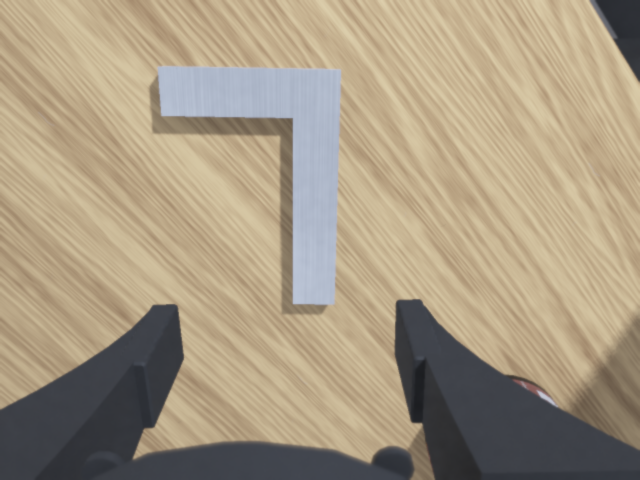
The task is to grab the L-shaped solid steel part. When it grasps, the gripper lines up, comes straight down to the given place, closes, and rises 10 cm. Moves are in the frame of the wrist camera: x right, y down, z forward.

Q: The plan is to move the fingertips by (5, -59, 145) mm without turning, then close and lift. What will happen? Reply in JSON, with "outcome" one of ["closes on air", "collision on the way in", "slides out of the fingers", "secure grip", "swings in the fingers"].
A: {"outcome": "secure grip"}
